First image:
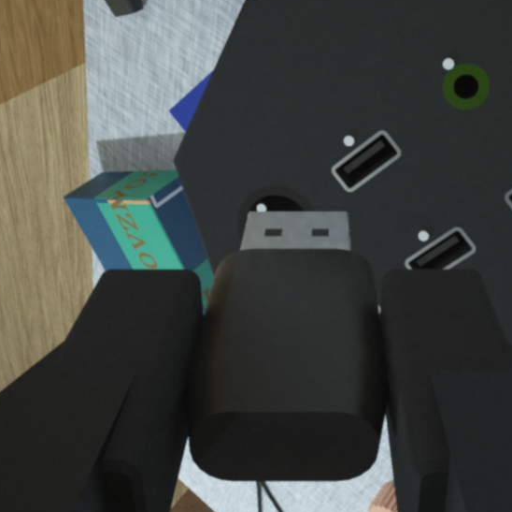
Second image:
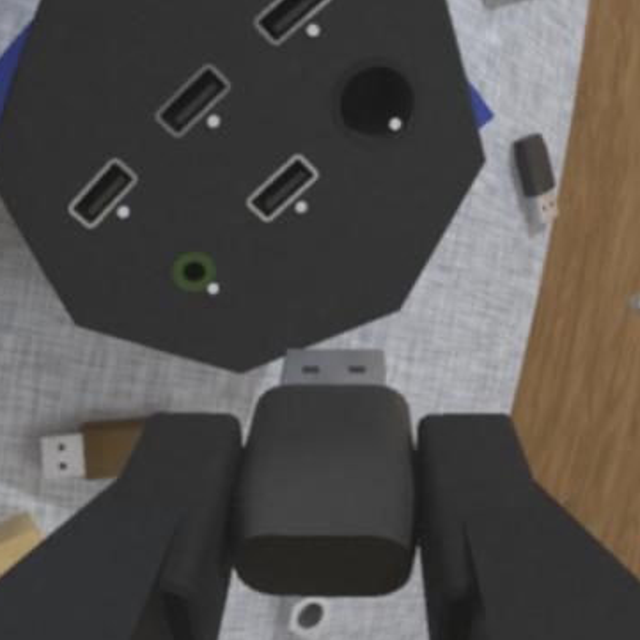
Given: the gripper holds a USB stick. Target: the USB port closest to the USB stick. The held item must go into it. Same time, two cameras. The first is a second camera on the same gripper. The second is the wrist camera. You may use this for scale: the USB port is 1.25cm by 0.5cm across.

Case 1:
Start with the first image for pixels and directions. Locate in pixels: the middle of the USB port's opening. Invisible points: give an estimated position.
(365, 161)

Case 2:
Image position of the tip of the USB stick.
(298, 227)

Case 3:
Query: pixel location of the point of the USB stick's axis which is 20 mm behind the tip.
(292, 325)

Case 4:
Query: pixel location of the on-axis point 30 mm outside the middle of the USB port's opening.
(331, 206)

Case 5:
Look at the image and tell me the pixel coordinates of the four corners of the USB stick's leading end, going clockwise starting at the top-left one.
(248, 210), (348, 210), (347, 243), (250, 243)

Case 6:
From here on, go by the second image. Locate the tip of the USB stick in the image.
(335, 364)

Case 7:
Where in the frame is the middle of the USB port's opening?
(282, 188)

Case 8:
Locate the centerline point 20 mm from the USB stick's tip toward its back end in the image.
(329, 457)

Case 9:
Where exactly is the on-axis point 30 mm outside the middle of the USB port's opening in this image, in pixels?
(309, 253)

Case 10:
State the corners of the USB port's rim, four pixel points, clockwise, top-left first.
(249, 202), (298, 157), (315, 175), (267, 219)

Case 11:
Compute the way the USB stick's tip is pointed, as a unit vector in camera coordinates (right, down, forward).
[0.00, -0.41, 0.91]

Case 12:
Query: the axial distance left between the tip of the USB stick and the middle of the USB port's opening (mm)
52.6

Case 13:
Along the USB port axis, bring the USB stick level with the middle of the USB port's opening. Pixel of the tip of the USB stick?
(278, 211)

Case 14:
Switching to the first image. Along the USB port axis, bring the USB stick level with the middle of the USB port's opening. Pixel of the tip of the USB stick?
(371, 139)

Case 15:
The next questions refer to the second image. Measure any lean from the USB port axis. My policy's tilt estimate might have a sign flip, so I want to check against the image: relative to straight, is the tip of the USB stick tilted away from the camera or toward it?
The tip is tilted away from the camera.

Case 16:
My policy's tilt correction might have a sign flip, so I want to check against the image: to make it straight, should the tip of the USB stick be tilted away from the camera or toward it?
The tip should be tilted toward the camera.

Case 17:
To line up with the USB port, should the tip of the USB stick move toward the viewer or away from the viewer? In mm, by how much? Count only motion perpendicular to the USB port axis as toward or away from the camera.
4.0 mm toward

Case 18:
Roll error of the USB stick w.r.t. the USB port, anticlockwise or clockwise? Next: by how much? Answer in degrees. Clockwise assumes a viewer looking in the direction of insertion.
41° clockwise

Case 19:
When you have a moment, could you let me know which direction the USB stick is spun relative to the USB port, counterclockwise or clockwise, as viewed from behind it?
Clockwise

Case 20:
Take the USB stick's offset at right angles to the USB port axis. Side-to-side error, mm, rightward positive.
-2.3 mm

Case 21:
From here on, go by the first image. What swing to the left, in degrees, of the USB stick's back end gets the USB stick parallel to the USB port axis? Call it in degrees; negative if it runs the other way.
14

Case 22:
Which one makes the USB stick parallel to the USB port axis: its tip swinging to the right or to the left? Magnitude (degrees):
14° right
